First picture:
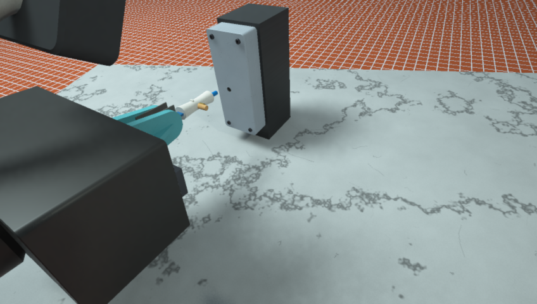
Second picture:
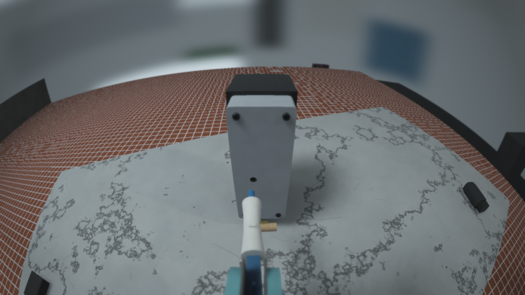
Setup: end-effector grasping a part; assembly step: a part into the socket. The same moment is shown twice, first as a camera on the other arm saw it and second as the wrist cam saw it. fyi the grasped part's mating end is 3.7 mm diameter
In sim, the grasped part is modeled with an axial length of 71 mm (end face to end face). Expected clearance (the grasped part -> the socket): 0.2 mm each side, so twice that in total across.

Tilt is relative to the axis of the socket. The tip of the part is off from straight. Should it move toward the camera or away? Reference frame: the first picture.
toward

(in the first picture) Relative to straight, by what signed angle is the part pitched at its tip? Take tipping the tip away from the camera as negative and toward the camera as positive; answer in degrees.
-7°

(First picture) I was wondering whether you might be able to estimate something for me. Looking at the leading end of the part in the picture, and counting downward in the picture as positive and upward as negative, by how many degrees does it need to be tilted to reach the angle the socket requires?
-3°

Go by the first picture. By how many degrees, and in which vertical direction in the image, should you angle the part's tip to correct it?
3° up

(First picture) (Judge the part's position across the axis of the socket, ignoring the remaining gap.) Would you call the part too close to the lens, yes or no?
Yes

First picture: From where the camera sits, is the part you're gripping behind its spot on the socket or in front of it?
In front

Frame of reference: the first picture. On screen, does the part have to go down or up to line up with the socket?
Down

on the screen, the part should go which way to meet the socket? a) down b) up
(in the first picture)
a
